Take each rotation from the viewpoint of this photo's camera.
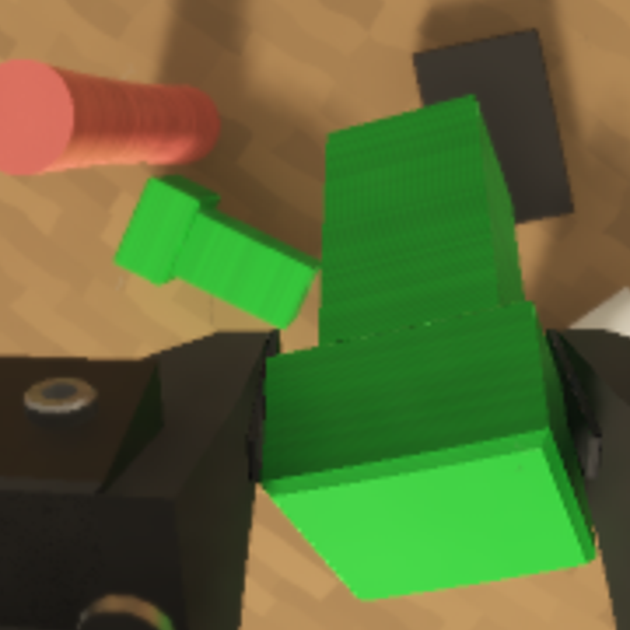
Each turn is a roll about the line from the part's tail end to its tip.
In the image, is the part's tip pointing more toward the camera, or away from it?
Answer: away

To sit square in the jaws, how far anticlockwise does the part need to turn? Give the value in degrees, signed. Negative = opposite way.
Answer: -19

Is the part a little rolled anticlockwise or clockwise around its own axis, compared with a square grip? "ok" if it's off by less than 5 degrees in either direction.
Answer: anticlockwise
